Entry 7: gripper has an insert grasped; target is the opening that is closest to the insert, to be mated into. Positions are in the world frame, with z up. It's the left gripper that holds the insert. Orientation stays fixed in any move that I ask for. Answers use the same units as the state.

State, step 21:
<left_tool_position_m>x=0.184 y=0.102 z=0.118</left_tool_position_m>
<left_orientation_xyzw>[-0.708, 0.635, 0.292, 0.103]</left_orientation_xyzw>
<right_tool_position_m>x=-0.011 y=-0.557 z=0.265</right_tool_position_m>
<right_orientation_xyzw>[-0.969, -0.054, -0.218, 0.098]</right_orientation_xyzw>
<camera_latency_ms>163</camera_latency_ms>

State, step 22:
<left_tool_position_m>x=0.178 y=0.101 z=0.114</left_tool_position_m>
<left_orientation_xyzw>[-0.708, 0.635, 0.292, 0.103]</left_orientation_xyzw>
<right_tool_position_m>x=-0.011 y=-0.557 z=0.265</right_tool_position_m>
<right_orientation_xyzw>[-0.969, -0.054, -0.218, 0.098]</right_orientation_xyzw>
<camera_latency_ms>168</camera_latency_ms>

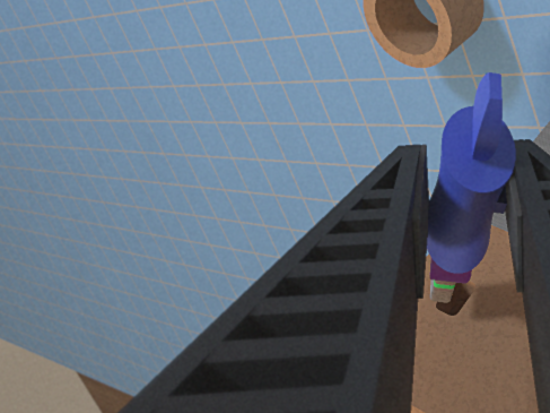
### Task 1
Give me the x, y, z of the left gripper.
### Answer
x=0.178 y=0.101 z=0.114
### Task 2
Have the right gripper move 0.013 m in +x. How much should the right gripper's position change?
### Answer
x=0.013 y=0.000 z=0.000
